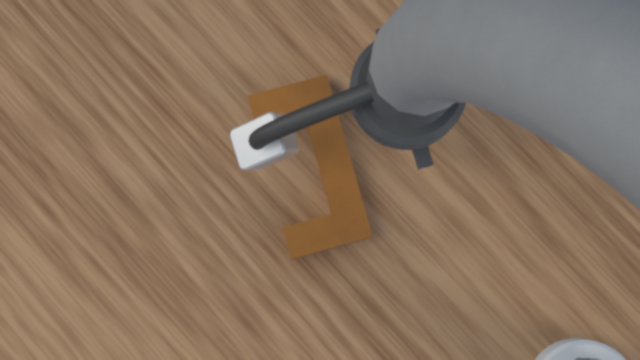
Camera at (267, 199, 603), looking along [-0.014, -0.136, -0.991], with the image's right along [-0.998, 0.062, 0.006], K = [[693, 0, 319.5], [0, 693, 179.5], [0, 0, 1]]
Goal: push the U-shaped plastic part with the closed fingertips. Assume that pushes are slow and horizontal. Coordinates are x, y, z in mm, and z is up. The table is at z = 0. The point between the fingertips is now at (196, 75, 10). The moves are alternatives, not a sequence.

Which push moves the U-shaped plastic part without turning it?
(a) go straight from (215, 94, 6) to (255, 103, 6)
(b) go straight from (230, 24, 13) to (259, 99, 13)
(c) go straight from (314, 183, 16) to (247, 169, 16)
(a)

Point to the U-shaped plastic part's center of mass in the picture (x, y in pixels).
(318, 164)

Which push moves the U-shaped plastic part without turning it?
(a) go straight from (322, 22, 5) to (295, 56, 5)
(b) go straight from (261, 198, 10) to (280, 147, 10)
(a)

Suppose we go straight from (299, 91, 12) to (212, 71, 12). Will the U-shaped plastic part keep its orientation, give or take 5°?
No

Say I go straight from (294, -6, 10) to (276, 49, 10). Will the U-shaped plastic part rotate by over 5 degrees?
No

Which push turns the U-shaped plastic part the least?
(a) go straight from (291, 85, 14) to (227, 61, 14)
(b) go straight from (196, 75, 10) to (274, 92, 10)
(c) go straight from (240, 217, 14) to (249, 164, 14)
(c)

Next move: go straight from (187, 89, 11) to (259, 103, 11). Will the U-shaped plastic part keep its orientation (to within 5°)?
Yes.

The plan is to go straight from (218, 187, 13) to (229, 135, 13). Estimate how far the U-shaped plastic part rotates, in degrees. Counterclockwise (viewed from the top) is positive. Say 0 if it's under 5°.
6

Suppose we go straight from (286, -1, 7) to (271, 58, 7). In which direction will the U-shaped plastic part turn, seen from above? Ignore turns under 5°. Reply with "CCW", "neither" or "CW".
neither

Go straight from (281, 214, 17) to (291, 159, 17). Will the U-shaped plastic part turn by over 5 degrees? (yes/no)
yes
